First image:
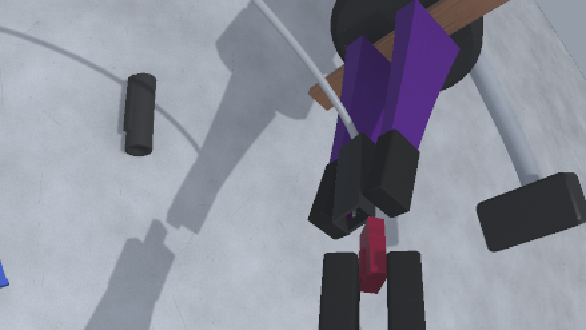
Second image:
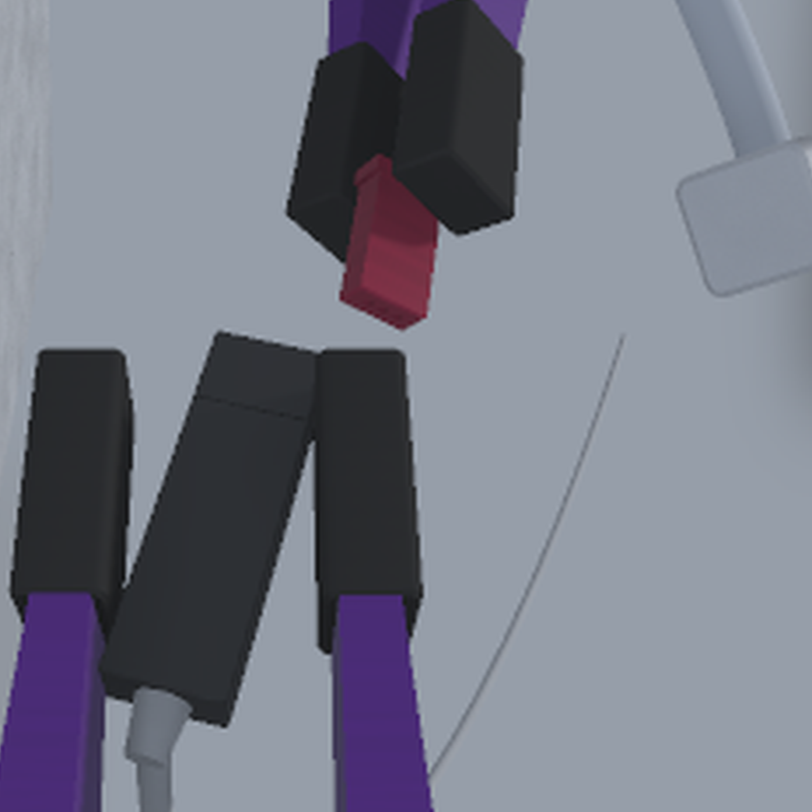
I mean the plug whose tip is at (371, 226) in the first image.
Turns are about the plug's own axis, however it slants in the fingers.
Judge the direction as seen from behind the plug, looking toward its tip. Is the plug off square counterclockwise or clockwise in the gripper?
clockwise

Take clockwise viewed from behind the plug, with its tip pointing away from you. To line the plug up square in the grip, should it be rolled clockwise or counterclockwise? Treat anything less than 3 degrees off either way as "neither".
counterclockwise

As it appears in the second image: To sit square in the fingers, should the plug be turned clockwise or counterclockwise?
clockwise

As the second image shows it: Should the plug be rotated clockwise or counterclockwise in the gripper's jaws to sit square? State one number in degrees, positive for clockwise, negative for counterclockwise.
+18
